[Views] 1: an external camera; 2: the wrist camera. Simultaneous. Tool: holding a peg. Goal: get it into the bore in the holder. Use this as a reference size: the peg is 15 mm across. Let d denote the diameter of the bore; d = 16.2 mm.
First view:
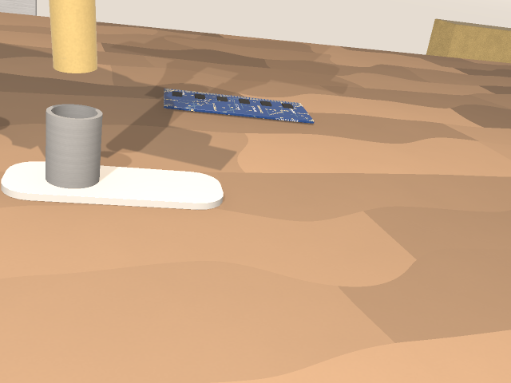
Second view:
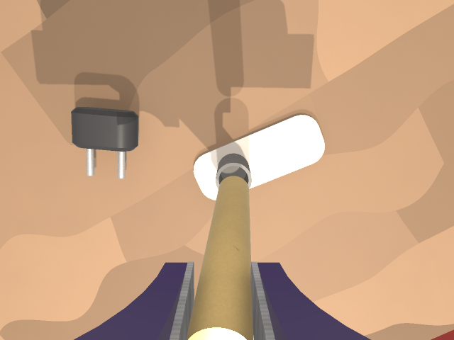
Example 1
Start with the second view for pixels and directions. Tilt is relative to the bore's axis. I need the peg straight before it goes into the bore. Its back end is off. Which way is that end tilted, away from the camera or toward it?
Away from the camera.

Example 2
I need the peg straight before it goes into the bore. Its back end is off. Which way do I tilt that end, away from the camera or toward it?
Toward the camera.

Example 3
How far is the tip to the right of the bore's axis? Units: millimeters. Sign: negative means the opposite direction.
0.0
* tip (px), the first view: (75, 67)
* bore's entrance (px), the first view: (74, 111)
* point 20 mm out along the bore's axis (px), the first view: (76, 56)
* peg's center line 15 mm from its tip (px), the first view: (73, 24)
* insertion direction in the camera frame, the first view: [-0.14, 0.92, 0.38]
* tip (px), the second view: (233, 190)
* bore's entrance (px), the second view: (233, 180)
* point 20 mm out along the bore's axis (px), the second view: (233, 191)
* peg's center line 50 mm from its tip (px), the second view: (228, 246)
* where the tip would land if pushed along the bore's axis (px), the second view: (233, 181)
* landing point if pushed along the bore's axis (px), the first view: (74, 111)

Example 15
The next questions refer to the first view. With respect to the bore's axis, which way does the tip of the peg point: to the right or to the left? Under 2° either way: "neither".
right
